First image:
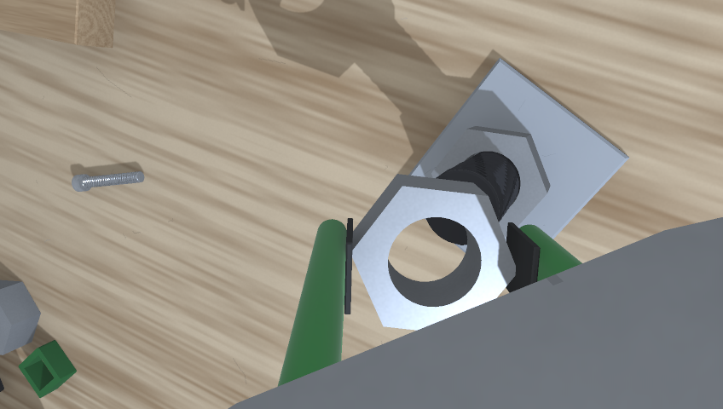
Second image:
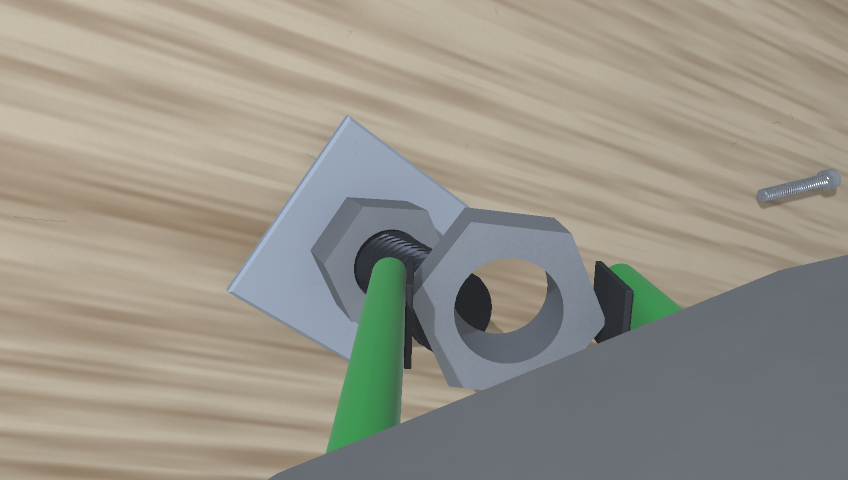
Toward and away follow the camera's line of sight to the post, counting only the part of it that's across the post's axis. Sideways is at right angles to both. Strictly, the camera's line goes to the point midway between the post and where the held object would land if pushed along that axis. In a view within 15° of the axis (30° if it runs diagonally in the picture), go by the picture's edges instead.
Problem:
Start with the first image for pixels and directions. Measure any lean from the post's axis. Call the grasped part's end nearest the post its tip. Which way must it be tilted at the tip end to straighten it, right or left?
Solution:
right
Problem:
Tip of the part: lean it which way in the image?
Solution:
Right
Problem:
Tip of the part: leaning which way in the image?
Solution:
Left
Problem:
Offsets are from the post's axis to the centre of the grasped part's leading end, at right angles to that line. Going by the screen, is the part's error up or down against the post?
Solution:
The error is down on the screen.
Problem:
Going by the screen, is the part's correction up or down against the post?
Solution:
The correction is up on the screen.
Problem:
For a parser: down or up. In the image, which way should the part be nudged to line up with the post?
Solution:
up
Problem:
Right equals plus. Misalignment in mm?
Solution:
-6.7 mm
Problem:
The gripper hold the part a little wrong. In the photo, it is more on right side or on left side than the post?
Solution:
Left side
